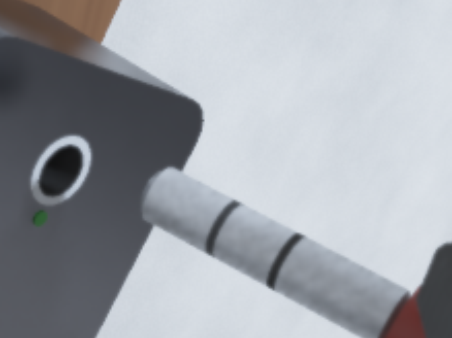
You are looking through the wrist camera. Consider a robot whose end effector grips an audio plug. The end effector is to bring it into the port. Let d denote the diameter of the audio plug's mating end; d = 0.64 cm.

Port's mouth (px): [61, 171]
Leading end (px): [152, 190]
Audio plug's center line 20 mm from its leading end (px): [312, 276]
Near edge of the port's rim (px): [45, 160]
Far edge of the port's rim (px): [76, 181]
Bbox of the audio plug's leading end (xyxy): [140, 171, 164, 209]
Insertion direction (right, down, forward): [-0.64, -0.55, 0.54]
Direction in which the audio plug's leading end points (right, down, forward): [-0.79, -0.49, 0.37]
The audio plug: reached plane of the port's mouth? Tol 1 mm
No
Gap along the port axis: 13.5 mm
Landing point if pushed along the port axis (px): [73, 136]
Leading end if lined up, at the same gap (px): [138, 226]
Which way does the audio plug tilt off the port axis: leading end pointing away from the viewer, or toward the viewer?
Toward
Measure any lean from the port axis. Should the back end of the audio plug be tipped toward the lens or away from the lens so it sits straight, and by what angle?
Toward the lens, 12°
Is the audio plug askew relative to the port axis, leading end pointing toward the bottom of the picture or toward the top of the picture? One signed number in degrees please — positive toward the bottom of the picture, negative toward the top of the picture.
6
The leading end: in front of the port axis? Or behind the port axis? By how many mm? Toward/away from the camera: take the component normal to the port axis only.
In front, 1.8 mm
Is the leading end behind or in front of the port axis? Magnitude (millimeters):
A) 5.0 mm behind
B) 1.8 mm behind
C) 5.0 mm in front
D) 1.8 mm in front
D
